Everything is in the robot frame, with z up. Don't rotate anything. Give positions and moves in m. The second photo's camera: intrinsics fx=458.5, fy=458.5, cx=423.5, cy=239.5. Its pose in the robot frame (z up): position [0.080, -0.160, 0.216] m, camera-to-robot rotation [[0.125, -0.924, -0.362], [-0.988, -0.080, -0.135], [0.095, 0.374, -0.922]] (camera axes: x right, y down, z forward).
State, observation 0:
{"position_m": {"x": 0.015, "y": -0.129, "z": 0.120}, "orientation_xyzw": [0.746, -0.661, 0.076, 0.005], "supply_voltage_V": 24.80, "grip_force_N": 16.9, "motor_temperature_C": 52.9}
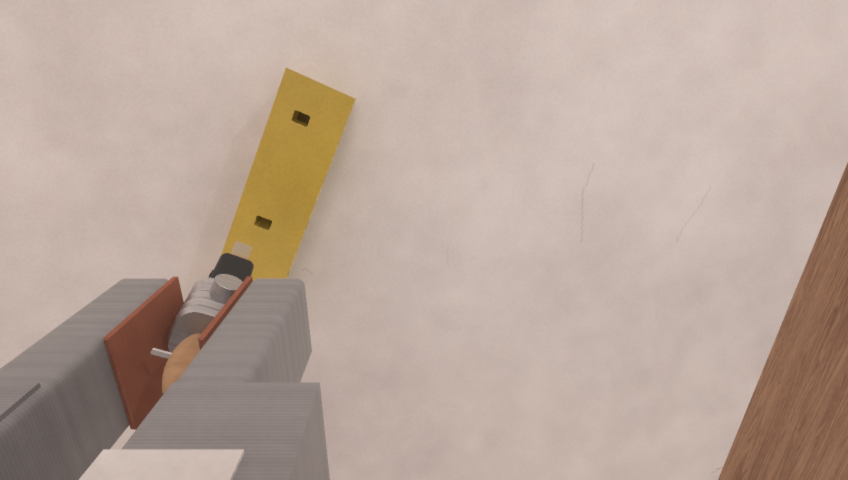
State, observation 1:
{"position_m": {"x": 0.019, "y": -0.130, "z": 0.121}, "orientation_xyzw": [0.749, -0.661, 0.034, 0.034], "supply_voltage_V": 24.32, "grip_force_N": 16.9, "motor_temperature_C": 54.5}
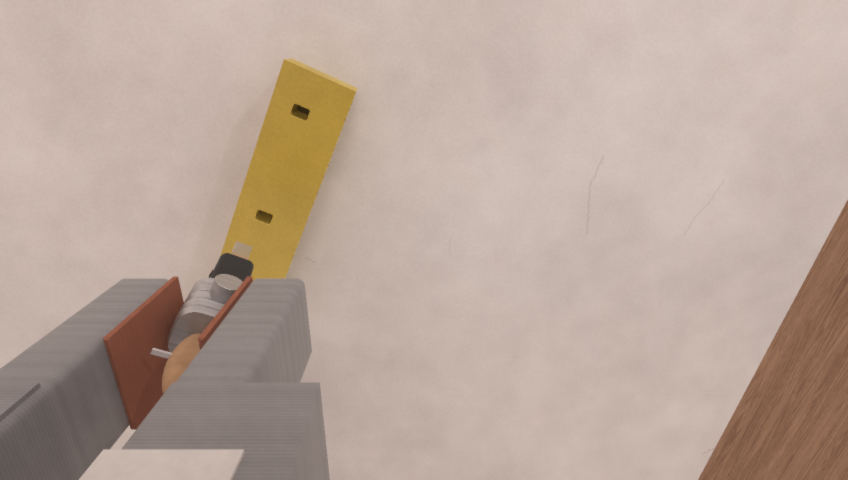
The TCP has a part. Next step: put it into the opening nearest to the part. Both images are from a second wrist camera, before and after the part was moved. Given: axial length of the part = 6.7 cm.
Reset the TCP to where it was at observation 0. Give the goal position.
{"x": 0.015, "y": -0.129, "z": 0.120}

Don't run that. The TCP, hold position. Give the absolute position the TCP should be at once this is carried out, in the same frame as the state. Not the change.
{"x": 0.019, "y": -0.130, "z": 0.121}

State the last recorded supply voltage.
24.32 V

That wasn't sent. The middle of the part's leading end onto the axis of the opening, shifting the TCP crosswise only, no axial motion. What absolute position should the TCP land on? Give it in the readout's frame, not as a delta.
{"x": 0.021, "y": -0.131, "z": 0.121}
